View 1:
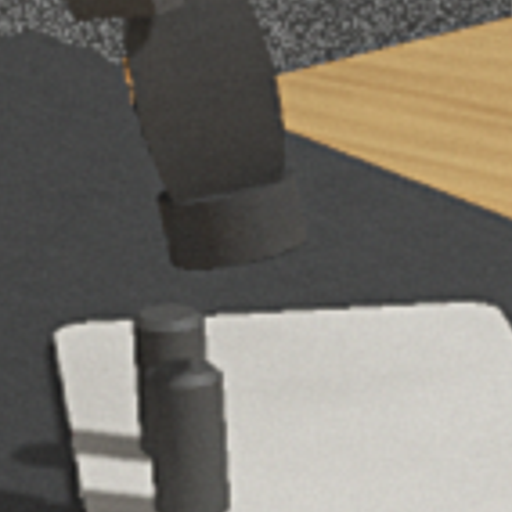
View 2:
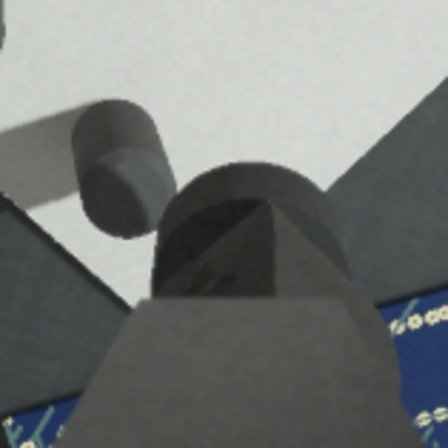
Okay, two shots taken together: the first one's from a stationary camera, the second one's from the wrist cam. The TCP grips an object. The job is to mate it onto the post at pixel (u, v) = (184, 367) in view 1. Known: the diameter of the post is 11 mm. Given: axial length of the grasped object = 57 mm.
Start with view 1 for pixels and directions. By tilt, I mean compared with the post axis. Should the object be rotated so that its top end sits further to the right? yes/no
yes
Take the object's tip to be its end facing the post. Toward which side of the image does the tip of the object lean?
Right
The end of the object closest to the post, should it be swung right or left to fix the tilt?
It should be swung left.
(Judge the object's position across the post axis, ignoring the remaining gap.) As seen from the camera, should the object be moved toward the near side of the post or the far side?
far
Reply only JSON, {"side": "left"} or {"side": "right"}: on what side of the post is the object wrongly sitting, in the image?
{"side": "right"}
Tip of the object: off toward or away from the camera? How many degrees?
Toward, 4°
